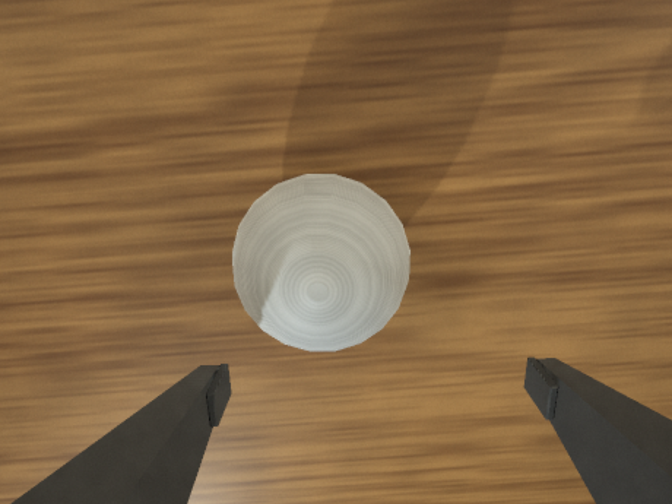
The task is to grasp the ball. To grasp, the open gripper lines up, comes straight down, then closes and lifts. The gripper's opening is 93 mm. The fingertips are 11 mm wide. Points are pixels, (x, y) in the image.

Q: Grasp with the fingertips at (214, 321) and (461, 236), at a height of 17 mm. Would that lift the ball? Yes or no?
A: Yes
